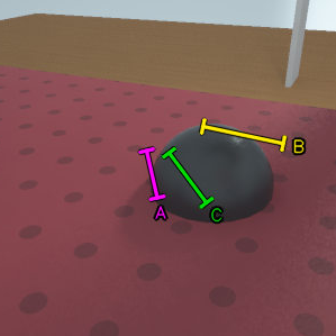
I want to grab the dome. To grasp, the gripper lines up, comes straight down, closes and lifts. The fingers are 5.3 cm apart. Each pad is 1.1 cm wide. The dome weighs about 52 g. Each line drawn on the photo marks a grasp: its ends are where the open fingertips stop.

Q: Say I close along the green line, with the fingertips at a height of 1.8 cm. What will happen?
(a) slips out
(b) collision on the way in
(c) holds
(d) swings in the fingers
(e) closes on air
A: b
